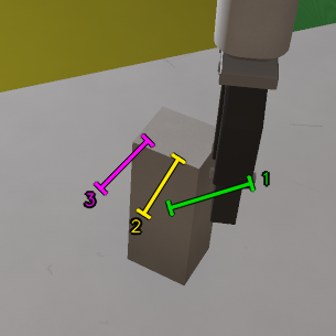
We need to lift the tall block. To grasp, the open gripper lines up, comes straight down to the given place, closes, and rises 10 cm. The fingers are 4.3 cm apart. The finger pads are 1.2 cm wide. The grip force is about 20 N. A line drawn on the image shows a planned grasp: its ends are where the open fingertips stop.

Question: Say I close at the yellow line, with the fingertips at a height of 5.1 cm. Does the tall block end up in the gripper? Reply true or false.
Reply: true
